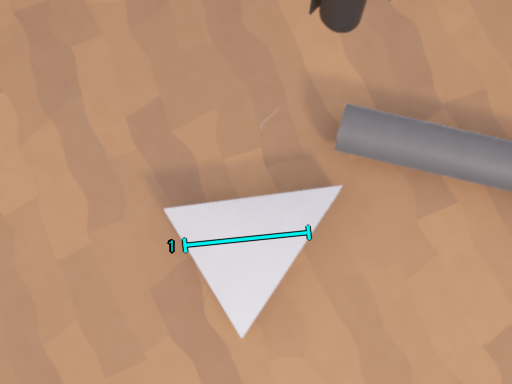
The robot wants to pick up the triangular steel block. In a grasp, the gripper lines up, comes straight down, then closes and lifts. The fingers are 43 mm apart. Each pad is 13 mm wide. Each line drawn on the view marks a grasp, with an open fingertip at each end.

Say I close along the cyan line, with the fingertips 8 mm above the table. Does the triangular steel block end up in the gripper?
No
